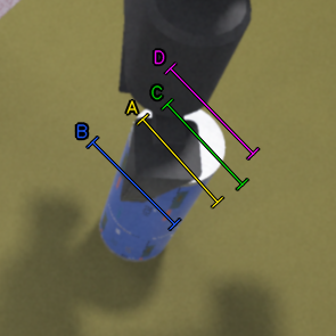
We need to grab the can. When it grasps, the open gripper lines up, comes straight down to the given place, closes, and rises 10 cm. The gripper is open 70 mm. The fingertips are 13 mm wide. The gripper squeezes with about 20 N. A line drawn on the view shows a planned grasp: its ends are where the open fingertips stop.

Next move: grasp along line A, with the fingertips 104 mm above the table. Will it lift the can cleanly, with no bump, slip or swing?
Yes.
